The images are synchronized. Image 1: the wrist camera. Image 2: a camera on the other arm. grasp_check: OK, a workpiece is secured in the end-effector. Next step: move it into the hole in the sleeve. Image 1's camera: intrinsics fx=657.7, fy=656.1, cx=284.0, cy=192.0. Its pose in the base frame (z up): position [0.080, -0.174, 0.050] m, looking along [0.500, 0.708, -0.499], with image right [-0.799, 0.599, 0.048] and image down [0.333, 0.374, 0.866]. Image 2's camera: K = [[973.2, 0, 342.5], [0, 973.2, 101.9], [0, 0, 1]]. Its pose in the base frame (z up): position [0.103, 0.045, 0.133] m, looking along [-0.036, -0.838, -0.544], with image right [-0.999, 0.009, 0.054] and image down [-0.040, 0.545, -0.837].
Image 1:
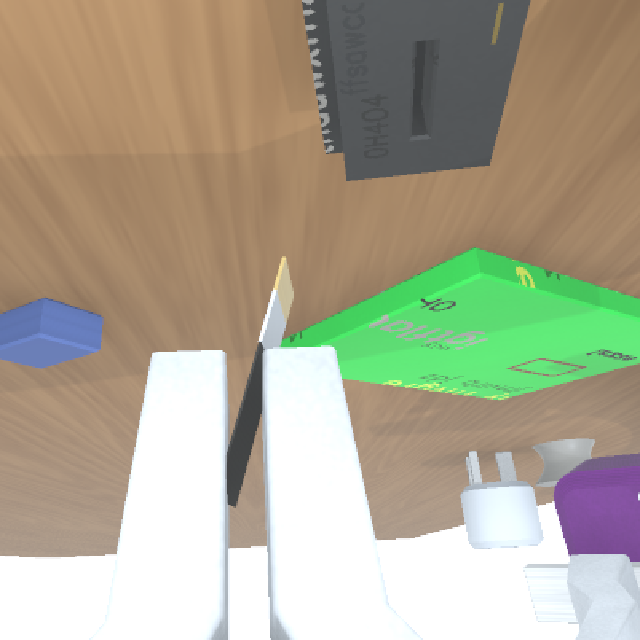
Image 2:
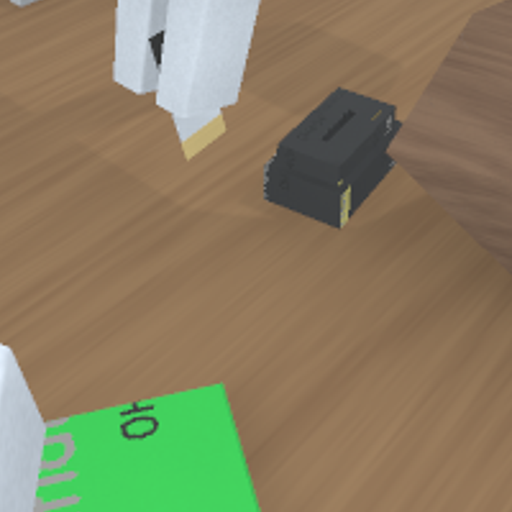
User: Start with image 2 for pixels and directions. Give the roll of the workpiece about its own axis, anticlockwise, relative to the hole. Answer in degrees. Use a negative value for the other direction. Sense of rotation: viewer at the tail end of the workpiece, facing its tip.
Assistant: -3.0
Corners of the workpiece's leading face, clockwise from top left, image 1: (282, 257), (286, 257), (294, 295), (290, 294)
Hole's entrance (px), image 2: (338, 124)
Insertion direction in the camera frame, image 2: [-0.05, 0.84, 0.54]
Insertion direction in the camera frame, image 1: [-0.05, -0.87, 0.50]
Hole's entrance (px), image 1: (422, 95)
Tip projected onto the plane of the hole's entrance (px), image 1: (286, 242)
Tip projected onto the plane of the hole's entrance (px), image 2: (207, 163)

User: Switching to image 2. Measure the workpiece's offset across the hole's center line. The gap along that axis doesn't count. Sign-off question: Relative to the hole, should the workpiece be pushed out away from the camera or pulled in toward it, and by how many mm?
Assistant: Out away from the camera, 15 mm

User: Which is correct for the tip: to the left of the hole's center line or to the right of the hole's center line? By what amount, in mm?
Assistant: 27 mm left

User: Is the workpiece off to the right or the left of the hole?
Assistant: It's off to the left.
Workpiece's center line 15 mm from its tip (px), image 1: (254, 400)
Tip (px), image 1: (288, 277)
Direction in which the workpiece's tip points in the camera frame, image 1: [0.26, -0.85, 0.45]
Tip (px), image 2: (207, 144)
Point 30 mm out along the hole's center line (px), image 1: (494, 462)

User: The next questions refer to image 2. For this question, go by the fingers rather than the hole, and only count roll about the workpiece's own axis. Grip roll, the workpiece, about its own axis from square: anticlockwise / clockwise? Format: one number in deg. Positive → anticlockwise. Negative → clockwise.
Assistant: 8.2

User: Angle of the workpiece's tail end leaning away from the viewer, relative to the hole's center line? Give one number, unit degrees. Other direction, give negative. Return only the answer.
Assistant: 9.7
